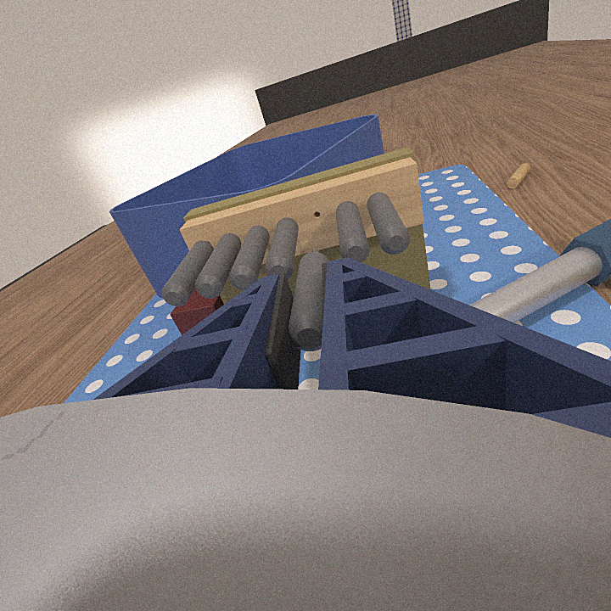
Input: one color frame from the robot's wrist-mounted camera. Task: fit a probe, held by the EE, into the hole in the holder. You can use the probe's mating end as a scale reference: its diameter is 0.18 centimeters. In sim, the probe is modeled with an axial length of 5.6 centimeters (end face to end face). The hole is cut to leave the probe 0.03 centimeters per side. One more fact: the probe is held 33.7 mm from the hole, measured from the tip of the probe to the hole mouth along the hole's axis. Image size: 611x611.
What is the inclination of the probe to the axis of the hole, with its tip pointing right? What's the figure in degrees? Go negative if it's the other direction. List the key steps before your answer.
Tip at (316, 246)
50 mm back along its center line: (310, 323)
If it were straight, that would be at (314, 337)
The difference has a component of 4.4 px left
At about 4.62 px/mm, that's 4.4 / 4.62 = 1.0 mm
Its rear end leans asin(1.0 / 50) = 1° that way, so its tip points right
Answer: 1
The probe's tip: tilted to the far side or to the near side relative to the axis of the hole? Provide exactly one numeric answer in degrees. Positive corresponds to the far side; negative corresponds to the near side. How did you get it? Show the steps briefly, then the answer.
If it were straight, the probe would be seen about 23° from end-on
It's seen about 19° from end-on
Its rear end leans 23 - 19 = 4° to the near side, so its tip points to the far side
Answer: 4
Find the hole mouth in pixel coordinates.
(316, 214)
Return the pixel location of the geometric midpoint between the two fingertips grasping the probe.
(311, 294)
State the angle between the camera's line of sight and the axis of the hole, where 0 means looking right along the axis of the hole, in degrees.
19
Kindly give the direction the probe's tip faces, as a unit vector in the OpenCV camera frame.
[0.05, -0.47, 0.88]
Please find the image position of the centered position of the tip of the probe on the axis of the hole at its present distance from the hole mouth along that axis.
(316, 248)
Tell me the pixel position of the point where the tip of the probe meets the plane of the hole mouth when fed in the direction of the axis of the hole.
(316, 213)
